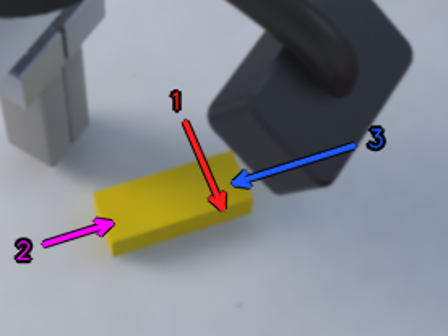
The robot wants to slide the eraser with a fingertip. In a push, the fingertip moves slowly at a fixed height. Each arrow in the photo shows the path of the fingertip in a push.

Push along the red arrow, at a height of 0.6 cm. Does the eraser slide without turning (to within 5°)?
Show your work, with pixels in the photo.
The push goes from (185, 122) to (222, 207).
In the photo, it goes mostly down.
The center of mass is at (173, 203).
The push's line passes right of the center of mass.
Pushing down, right of the center of mass, turns it clockwise.
Answer: No.
